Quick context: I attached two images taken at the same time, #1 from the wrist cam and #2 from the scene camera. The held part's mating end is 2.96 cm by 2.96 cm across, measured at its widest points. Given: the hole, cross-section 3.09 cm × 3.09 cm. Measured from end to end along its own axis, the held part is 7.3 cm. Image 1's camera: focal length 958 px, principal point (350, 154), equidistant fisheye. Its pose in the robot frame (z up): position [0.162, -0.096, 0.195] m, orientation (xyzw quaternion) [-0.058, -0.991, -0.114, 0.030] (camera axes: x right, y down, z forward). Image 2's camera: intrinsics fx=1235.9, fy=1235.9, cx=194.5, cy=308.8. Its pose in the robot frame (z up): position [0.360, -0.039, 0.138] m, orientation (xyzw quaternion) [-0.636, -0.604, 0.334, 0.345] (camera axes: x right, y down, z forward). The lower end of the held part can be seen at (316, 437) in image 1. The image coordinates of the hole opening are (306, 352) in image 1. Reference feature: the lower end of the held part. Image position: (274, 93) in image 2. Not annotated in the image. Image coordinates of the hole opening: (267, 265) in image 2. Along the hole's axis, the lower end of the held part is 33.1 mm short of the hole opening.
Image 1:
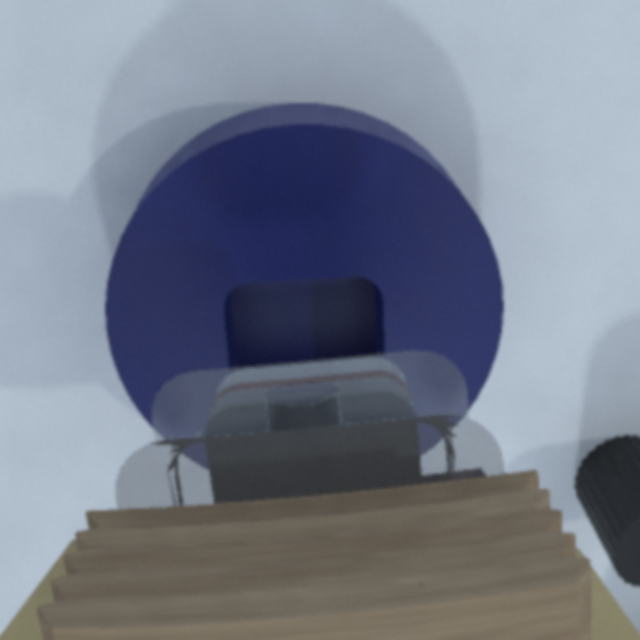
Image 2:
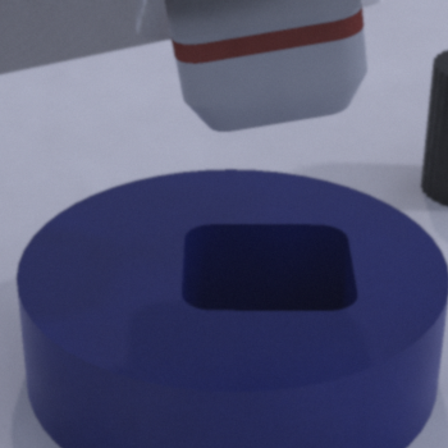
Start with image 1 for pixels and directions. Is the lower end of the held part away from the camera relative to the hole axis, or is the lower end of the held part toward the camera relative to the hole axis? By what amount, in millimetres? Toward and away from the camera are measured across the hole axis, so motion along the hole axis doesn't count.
0.4 mm away

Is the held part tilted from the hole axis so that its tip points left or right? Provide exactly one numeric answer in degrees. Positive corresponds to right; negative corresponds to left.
1

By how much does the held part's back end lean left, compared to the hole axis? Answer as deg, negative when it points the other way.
1

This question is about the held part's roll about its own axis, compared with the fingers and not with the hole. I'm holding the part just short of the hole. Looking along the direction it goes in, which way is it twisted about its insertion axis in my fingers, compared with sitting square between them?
Counterclockwise

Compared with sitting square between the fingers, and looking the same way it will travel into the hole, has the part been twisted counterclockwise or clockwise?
counterclockwise

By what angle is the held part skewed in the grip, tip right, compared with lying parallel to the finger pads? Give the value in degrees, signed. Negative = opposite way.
-1

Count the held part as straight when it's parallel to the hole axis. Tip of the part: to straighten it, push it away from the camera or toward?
Toward

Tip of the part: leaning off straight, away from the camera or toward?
Away

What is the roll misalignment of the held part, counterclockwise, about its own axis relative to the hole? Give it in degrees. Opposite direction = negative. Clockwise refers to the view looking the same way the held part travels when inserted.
3

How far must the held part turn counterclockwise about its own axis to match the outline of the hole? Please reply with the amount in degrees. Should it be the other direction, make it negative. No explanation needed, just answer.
-3

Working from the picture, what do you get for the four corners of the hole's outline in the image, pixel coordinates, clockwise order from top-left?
(221, 284), (382, 274), (387, 416), (234, 425)

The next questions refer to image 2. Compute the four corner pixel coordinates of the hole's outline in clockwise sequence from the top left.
(185, 223), (345, 224), (360, 311), (180, 310)

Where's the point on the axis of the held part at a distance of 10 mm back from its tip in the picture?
(266, 37)

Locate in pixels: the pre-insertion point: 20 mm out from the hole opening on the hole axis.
(270, 165)

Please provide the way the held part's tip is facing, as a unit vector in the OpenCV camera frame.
[0.17, 0.82, 0.55]

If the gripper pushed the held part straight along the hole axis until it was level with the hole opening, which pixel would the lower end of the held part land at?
(269, 263)

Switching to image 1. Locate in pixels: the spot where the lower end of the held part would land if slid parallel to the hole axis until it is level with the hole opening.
(310, 354)

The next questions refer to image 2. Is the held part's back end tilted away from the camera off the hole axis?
no

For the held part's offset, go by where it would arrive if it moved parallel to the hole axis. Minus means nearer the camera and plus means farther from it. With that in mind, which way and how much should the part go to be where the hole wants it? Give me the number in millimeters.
-0.7 mm
